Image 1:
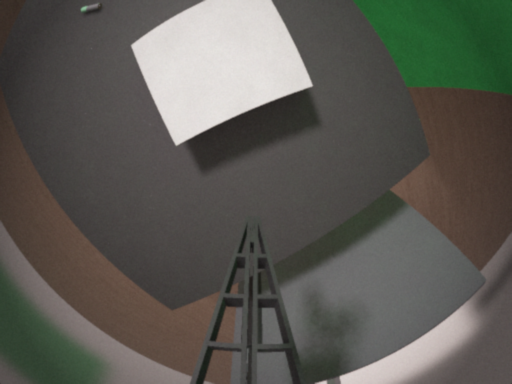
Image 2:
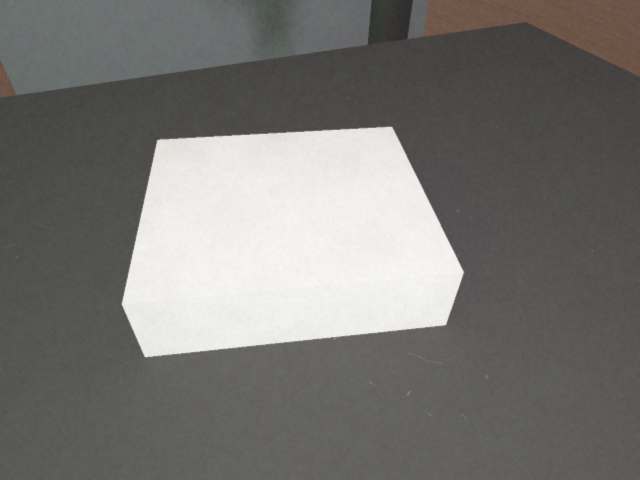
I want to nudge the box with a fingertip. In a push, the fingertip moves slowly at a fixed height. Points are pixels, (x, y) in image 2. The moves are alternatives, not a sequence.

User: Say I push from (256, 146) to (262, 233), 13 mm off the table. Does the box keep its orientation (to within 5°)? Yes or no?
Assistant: No

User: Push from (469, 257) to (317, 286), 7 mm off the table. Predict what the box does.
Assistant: It slides, and turns clockwise by about 20° (seen from above).

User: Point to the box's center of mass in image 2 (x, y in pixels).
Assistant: (288, 223)

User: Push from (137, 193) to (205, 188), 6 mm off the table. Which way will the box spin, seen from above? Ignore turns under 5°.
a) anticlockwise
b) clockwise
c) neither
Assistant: b

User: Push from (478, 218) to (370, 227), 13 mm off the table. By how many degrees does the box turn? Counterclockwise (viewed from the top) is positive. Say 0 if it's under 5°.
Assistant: 0

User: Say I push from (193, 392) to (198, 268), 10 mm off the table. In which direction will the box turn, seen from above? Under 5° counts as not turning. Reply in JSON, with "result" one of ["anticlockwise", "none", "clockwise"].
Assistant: {"result": "clockwise"}

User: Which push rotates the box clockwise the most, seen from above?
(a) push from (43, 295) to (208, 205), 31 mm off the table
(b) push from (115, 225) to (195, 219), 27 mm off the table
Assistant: (a)

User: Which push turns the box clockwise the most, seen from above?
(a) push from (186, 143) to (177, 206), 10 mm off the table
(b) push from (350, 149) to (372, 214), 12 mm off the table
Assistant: (b)

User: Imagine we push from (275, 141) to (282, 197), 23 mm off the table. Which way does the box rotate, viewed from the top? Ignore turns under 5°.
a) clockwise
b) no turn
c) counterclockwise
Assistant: b

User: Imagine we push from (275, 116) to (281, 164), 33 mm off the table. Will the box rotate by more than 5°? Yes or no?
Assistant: No
